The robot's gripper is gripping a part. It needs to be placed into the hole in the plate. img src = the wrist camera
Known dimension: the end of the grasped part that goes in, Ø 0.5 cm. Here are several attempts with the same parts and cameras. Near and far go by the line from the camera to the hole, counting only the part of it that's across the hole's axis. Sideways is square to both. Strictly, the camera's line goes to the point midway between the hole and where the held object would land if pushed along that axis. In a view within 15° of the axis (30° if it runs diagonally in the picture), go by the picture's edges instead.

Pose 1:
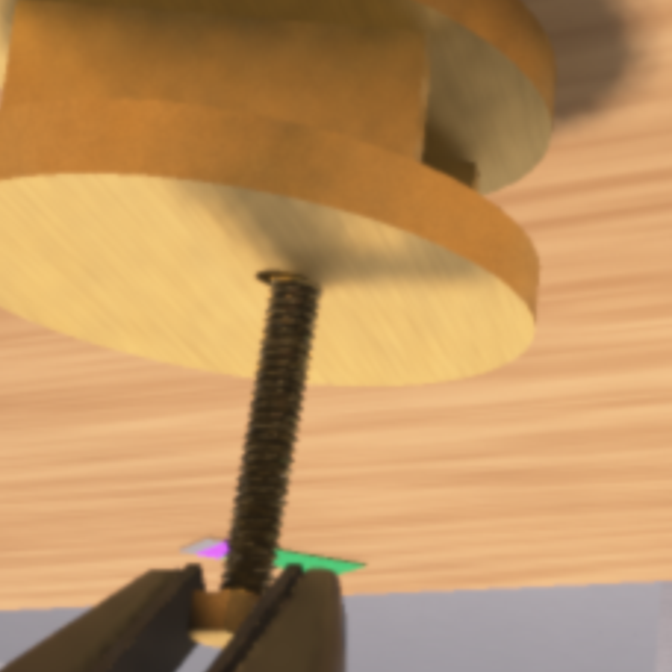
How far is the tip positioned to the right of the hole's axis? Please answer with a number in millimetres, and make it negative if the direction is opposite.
1.2

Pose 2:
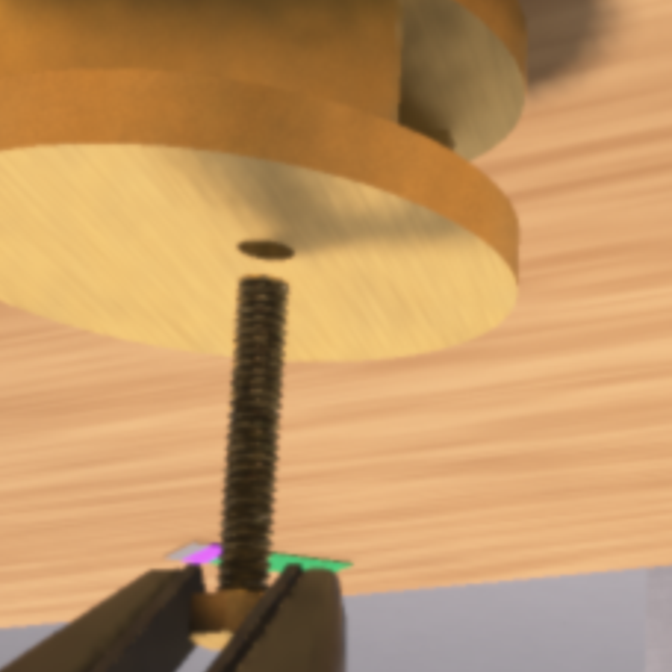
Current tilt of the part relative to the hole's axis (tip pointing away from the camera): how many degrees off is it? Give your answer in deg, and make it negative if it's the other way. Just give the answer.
0
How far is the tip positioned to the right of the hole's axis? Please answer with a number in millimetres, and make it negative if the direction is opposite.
0.0

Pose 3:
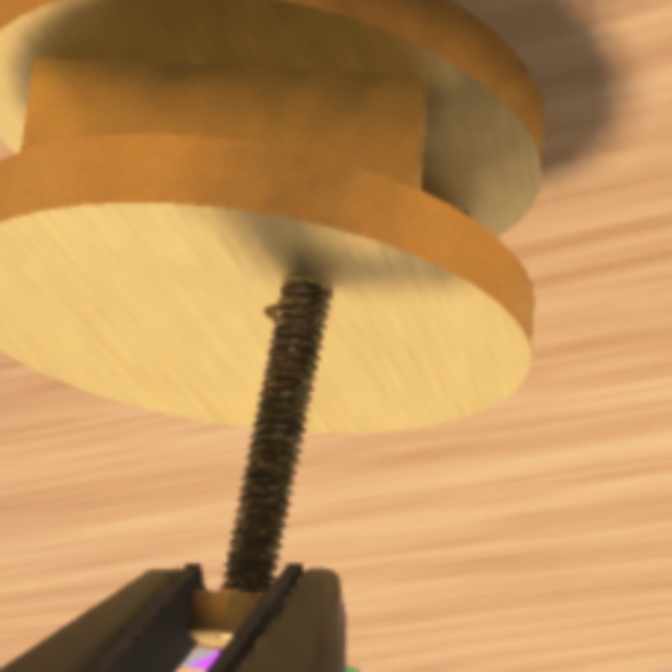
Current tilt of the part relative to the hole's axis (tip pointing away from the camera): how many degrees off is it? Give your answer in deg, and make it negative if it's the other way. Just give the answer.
-7
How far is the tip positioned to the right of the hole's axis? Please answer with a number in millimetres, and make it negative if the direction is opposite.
1.3

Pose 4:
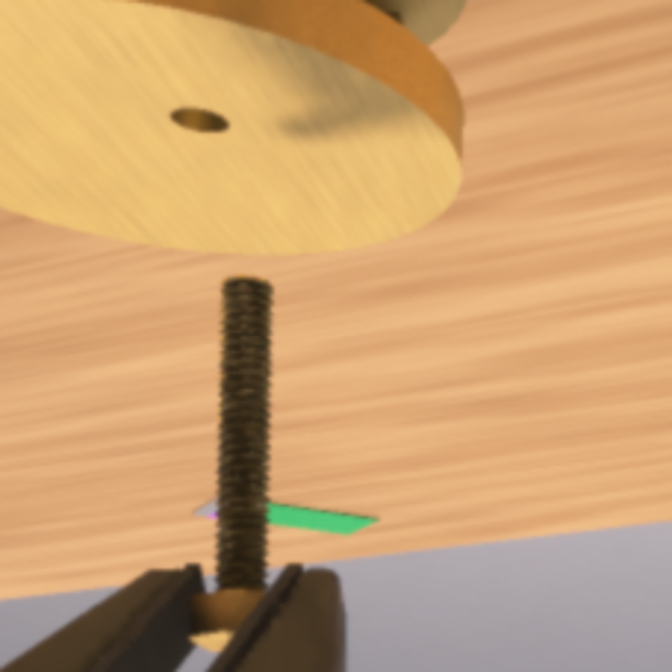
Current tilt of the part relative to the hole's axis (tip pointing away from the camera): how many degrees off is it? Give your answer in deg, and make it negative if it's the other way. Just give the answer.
1
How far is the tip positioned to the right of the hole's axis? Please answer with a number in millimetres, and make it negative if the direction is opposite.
5.3

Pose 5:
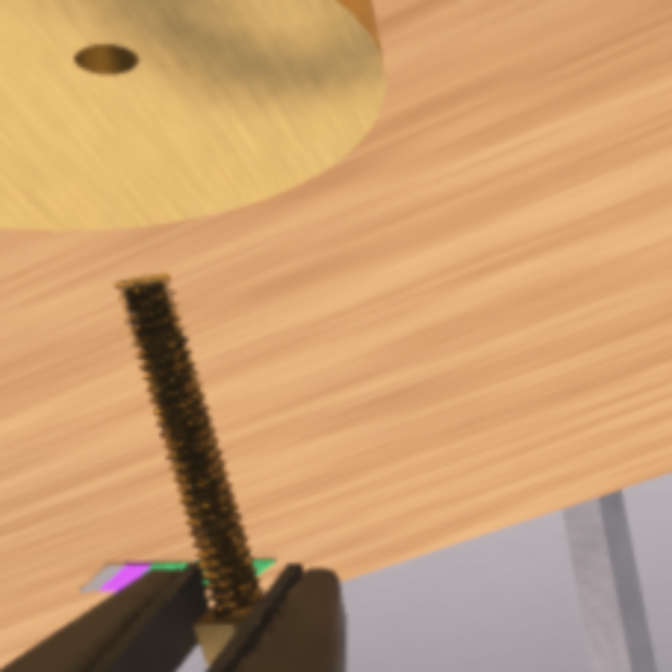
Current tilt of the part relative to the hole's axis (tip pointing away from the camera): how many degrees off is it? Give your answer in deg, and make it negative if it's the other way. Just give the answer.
-28
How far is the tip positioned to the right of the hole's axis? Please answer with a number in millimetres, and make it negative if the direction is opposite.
0.1

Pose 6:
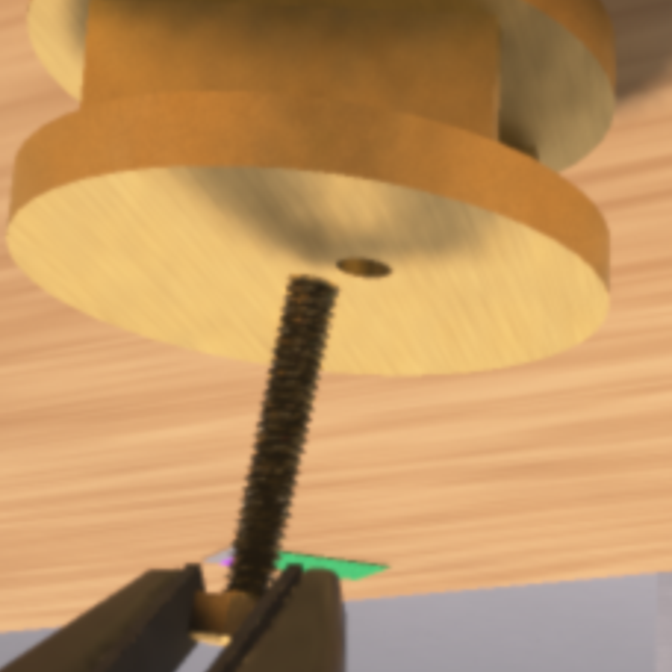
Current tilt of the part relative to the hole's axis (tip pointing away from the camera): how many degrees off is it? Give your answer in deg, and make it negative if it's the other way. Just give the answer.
-6
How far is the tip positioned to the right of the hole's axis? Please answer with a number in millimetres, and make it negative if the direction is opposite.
-4.5

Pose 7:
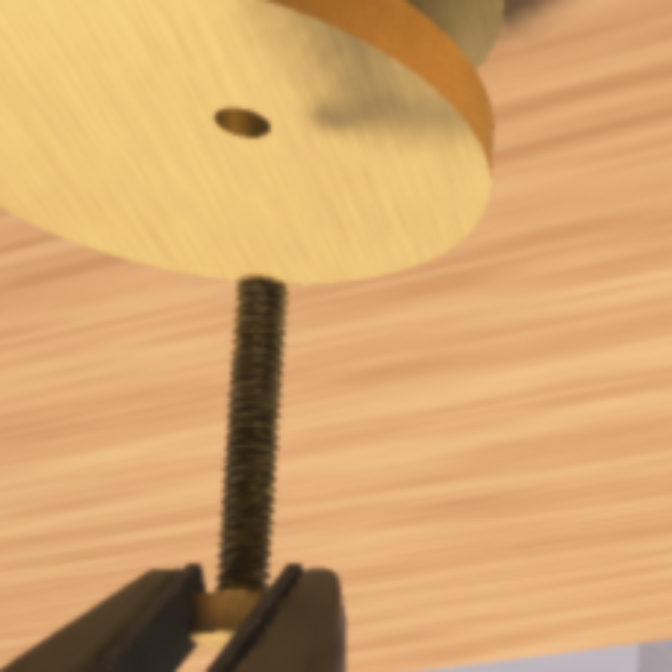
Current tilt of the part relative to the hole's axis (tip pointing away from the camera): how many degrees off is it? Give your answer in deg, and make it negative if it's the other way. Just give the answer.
-6
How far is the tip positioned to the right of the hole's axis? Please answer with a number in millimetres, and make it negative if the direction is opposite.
3.5

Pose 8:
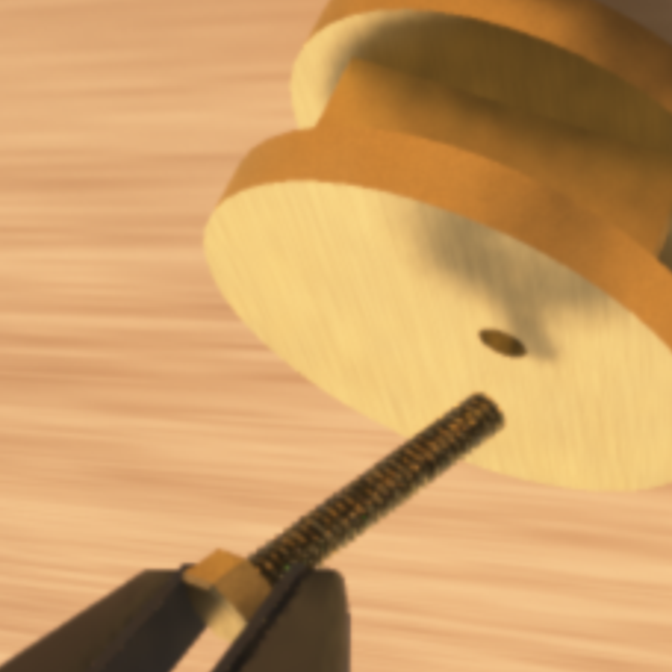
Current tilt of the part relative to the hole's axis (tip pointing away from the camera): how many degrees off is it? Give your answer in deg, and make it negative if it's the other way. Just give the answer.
8
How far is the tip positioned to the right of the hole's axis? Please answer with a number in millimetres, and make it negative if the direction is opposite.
1.5
